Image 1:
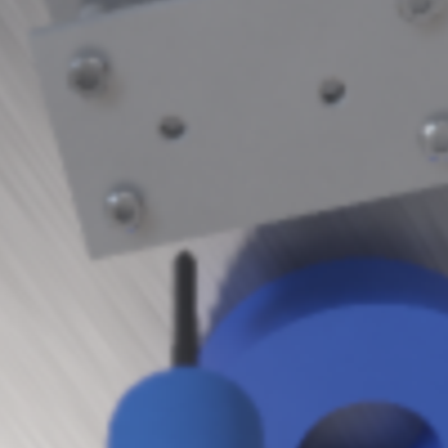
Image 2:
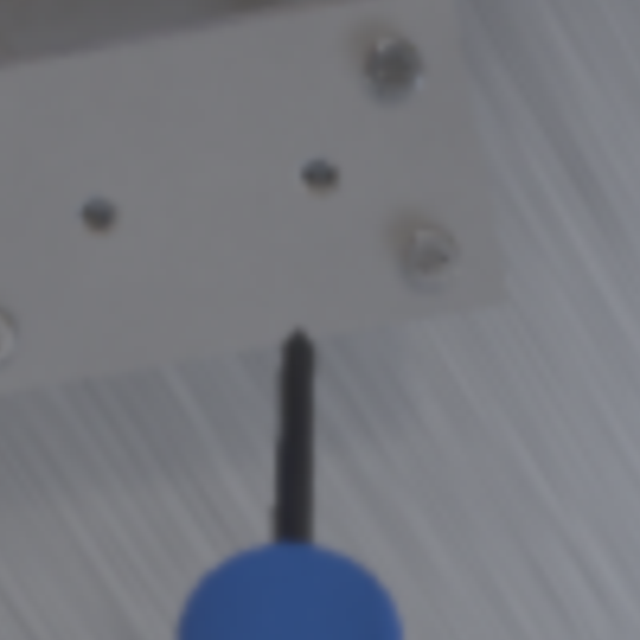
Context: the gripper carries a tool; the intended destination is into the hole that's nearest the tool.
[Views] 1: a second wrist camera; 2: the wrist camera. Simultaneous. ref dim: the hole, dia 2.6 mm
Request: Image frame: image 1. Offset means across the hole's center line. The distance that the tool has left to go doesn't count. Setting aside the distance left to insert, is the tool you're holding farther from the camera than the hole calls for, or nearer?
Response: Farther

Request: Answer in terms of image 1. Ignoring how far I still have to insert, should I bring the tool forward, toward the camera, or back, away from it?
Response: I should bring it forward.

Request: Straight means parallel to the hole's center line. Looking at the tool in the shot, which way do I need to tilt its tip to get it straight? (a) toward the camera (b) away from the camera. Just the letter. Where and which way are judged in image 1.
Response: a

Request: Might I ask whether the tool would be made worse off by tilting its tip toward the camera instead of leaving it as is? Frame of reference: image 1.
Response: No
